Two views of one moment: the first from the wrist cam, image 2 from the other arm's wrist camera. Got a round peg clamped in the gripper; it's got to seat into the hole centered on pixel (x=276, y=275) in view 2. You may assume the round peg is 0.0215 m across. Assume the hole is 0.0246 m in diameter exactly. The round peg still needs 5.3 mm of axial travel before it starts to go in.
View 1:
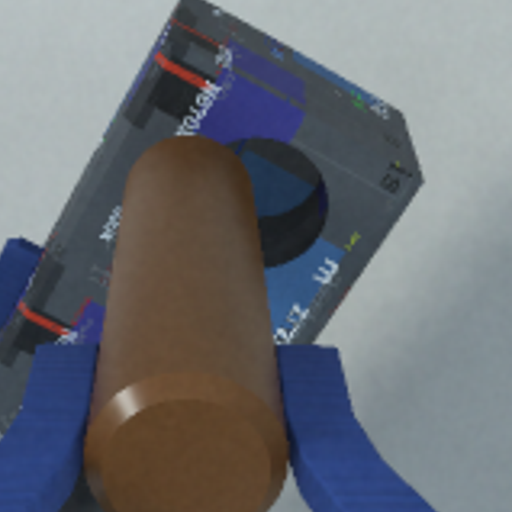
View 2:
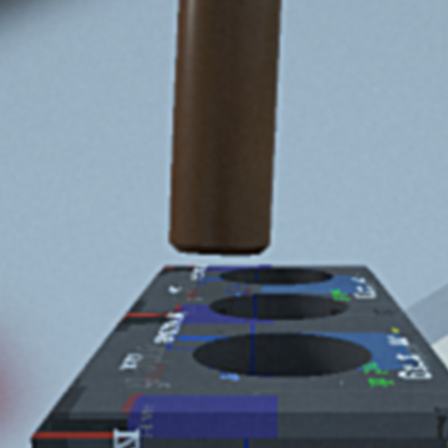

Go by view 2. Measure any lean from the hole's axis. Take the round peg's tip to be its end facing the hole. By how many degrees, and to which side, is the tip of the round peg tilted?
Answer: 3° to the left
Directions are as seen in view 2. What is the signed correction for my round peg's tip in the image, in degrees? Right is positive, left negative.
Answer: 3°
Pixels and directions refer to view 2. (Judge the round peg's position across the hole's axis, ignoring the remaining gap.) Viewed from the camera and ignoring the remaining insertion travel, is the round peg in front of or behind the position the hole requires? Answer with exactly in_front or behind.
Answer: in_front
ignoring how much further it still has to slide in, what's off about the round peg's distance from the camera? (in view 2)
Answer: it's too close
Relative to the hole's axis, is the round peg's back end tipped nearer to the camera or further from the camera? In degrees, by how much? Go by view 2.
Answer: 3° further
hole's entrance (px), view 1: (257, 204)
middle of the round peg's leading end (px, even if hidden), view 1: (188, 192)
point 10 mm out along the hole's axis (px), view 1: (256, 226)
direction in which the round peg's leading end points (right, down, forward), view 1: [0.01, -0.47, 0.88]
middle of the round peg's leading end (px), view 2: (219, 252)
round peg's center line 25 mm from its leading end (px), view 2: (223, 134)
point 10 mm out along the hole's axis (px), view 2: (276, 229)
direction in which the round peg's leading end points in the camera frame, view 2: [-0.04, 0.96, 0.28]
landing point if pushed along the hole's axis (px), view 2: (219, 277)
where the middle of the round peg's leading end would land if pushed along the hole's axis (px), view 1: (191, 181)
